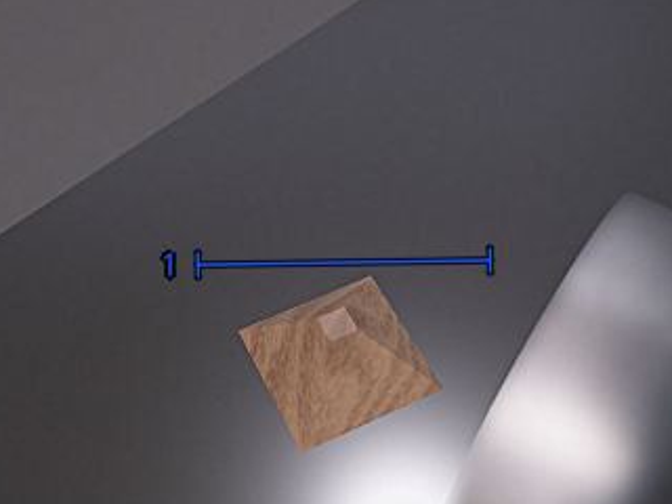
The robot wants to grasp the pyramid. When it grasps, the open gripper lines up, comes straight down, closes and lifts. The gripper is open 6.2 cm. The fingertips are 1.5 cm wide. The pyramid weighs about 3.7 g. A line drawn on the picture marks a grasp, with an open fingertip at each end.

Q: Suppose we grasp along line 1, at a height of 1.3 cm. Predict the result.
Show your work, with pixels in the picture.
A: Open fingertips: (197, 264) and (490, 260)
Way in: clear.
Between the pads: nothing. They close 0.3 cm short of it.
Answer: The fingers miss it, and close on air.
